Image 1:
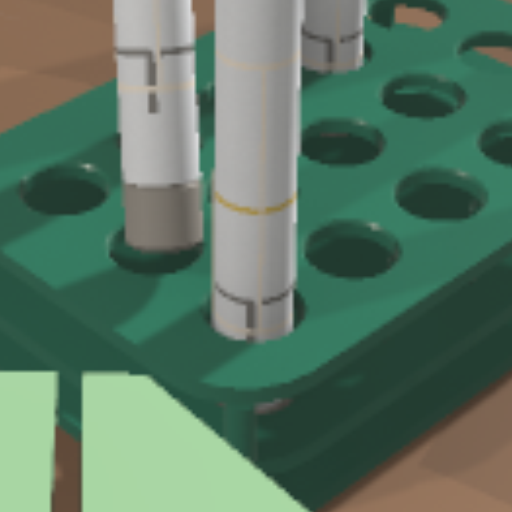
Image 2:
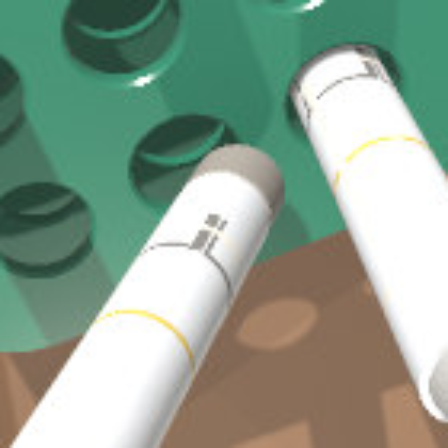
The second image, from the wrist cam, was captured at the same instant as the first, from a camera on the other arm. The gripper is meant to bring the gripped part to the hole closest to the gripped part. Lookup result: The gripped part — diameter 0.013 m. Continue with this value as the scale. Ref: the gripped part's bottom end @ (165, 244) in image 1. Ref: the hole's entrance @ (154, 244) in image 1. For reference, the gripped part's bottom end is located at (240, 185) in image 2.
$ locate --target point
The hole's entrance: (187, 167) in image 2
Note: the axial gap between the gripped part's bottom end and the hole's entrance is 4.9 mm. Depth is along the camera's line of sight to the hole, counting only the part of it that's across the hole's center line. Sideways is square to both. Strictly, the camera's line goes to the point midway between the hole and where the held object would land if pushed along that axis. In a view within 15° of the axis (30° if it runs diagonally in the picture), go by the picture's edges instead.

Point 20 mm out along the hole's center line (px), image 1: (152, 146)
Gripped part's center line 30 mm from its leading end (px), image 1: (155, 66)
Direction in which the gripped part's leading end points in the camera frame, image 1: [0.05, 1.00, 0.08]
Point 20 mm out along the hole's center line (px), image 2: (207, 241)
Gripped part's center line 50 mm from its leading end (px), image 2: (138, 360)
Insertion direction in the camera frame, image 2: [0.00, -0.61, 0.80]
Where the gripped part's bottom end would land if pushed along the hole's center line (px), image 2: (235, 168)
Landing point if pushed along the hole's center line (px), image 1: (165, 268)
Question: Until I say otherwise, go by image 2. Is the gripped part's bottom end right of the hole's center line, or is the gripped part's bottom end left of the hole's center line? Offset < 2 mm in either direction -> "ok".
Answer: Right
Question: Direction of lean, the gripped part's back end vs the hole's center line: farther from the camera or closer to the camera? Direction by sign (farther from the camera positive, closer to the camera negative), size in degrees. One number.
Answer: -12
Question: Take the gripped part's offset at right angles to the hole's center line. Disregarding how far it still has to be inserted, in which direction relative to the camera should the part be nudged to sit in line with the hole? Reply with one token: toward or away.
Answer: toward
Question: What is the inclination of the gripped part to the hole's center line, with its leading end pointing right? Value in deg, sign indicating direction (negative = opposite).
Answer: 20
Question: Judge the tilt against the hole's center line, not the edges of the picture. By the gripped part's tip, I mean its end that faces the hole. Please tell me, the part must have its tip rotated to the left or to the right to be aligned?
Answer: To the left.
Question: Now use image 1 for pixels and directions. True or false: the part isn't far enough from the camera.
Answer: True
